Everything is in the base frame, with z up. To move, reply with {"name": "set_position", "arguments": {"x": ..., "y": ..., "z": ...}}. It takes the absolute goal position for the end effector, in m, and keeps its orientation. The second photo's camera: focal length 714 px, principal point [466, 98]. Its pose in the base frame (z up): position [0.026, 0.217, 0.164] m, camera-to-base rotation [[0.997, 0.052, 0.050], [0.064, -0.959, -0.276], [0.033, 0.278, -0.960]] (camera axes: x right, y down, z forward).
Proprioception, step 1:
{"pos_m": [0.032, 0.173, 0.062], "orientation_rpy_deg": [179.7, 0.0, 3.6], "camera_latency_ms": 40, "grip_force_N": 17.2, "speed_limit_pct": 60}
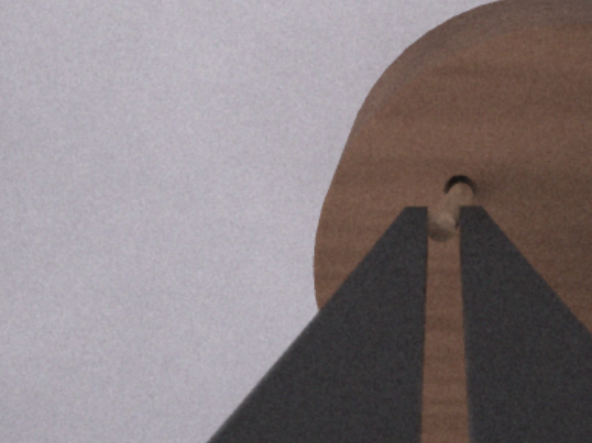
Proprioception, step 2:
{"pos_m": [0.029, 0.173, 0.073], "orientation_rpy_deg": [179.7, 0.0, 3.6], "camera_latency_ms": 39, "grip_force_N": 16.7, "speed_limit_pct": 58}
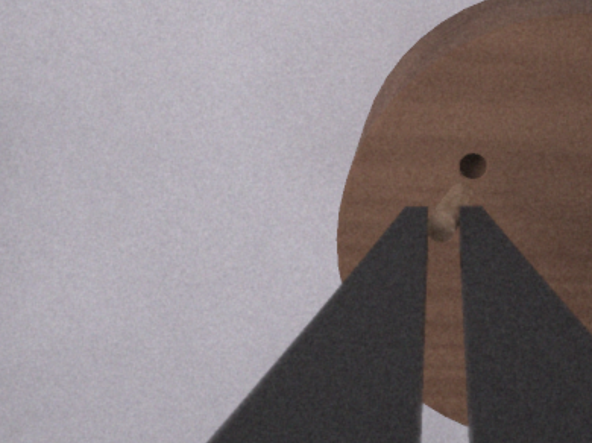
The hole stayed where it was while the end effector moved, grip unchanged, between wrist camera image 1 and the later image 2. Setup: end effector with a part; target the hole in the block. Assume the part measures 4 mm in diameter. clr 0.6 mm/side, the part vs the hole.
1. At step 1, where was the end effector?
[0.032, 0.173, 0.062]

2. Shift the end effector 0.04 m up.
{"name": "set_position", "arguments": {"x": 0.029, "y": 0.173, "z": 0.113}}

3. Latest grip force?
16.7 N
